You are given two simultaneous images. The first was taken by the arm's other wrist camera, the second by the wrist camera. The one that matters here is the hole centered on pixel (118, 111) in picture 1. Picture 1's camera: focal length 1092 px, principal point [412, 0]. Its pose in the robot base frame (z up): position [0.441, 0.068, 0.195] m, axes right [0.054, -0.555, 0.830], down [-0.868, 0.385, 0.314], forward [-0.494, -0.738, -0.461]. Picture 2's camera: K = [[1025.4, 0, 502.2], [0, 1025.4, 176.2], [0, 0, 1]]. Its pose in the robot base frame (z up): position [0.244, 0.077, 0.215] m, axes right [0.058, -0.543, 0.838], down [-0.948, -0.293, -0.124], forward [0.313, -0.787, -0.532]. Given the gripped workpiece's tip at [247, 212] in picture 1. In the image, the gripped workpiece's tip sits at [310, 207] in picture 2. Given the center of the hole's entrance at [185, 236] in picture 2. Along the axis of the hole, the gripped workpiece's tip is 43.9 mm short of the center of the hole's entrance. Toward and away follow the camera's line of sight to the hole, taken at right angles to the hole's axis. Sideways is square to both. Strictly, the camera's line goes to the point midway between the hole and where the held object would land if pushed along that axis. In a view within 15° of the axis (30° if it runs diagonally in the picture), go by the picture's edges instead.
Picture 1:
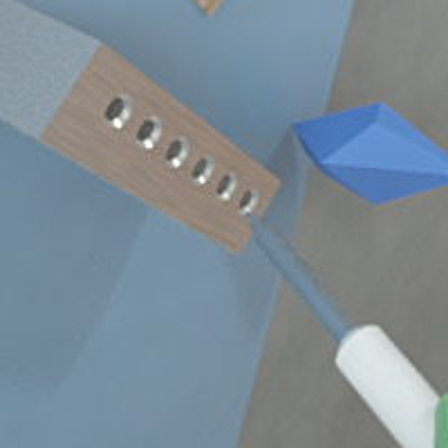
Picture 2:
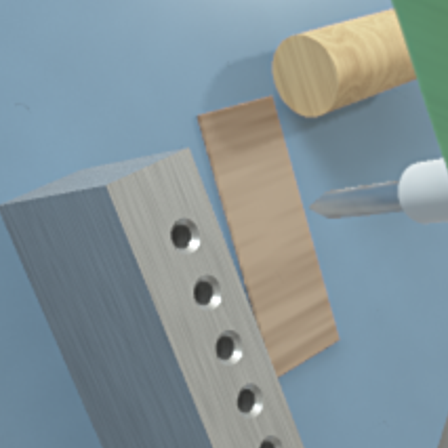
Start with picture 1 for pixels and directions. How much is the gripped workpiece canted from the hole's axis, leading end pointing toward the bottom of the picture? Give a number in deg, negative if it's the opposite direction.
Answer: -18
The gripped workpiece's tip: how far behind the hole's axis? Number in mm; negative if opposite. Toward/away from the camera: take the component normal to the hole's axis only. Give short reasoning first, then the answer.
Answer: Picture 1: leading end at [247, 212], hole at [118, 111]
Picture 2: leading end at [310, 207], hole at [185, 236]
Let g be the gap along the axis, d the offset away from picture 1's camera, and s the offset downward in picture 1
s ≈ 6.2 mm
In picture 1 it looks 31.3 mm out along the axis: 0.78 g + 0.63 d - 0.01 s = 31.3
In picture 2 it looks -2.0 mm across the axis (down is positive): 0.93 d + 0.36 s = -2.0
Solving: g = 43.9 mm, d = -4.6 mm
So: -4.6
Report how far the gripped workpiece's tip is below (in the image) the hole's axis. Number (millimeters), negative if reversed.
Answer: 6.2
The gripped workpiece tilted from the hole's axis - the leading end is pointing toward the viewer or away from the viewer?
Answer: Away
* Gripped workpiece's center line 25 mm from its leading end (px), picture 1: [318, 298]
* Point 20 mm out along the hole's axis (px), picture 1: [185, 145]
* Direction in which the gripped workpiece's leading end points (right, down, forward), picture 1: [-0.62, -0.52, 0.59]
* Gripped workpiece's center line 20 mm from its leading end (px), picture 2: [366, 200]
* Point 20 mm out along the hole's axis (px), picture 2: [250, 227]
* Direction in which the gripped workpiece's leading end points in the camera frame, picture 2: [-0.63, 0.09, 0.77]
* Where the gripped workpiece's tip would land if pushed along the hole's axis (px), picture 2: [156, 230]
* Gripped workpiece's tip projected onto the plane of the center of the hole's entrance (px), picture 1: [92, 130]
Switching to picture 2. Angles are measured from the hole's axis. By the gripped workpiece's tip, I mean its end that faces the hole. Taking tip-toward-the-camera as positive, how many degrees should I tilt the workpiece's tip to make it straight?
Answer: 19 degrees
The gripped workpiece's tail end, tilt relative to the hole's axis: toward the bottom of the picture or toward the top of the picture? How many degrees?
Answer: 1 degree down
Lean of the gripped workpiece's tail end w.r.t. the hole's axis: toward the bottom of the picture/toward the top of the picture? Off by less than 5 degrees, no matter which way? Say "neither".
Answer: neither
